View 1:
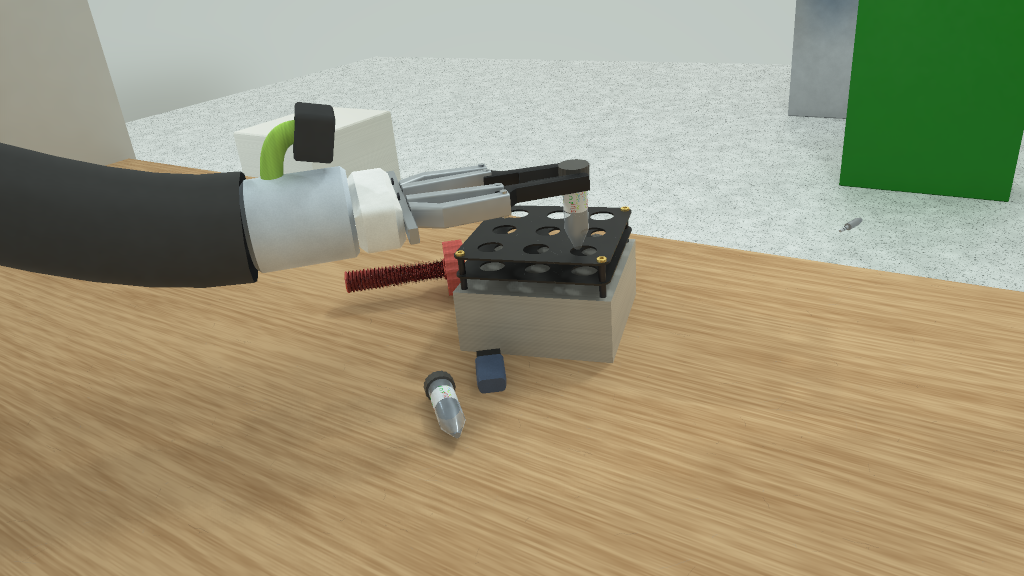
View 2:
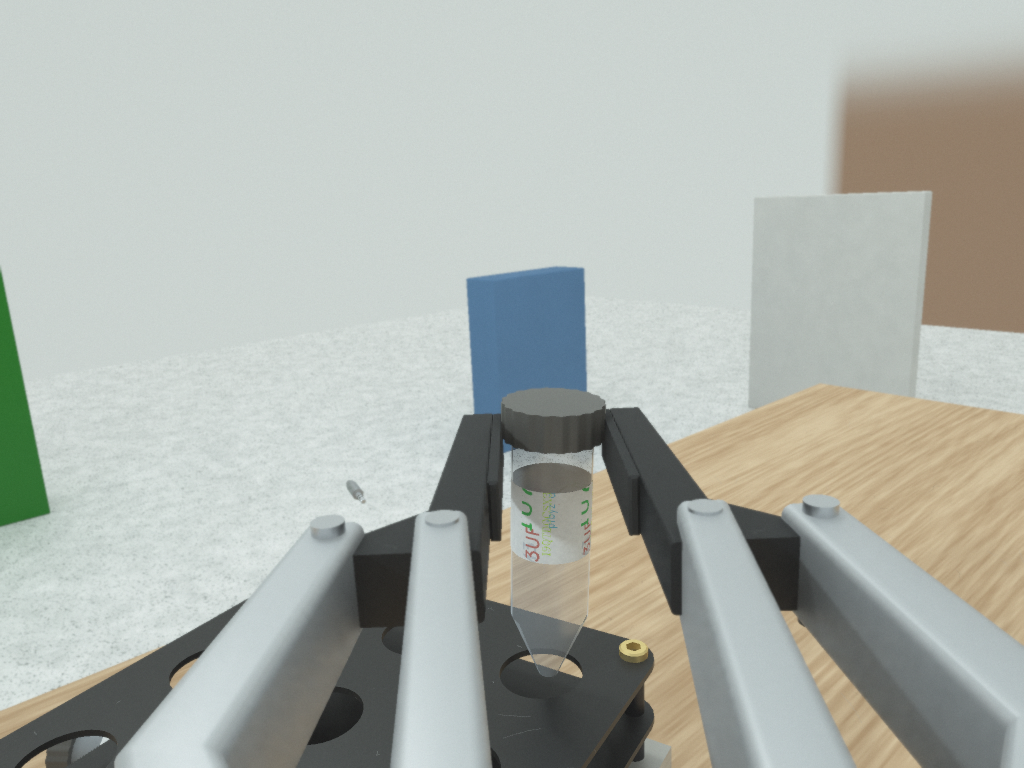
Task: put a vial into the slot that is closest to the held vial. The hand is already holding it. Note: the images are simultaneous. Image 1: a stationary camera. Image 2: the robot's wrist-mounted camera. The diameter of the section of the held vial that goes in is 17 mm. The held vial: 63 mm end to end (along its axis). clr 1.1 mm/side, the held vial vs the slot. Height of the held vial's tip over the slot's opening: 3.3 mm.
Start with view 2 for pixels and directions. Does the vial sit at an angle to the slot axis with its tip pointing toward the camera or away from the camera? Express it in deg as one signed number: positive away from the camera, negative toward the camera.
0.9

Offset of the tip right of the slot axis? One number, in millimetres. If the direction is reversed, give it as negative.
1.6

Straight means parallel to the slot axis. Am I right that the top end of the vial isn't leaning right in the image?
No

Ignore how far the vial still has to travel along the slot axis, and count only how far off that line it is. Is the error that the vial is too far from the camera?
No

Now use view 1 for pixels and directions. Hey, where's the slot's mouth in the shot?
(583, 250)

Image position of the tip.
(577, 248)

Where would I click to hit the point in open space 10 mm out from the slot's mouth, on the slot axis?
(582, 237)

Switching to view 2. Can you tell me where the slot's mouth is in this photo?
(540, 672)

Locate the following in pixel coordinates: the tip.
(548, 671)

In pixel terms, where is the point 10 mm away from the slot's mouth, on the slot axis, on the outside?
(539, 633)

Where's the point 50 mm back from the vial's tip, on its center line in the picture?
(552, 460)

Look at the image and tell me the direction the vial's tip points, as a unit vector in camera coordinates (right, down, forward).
[0.00, 0.97, 0.26]

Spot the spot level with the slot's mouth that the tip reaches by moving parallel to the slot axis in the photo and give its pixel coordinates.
(548, 684)

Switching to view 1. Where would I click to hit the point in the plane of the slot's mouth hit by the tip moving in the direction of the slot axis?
(578, 252)

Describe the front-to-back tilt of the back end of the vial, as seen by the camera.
Leaning toward the camera

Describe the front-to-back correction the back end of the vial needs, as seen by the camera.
Leaning away from the camera
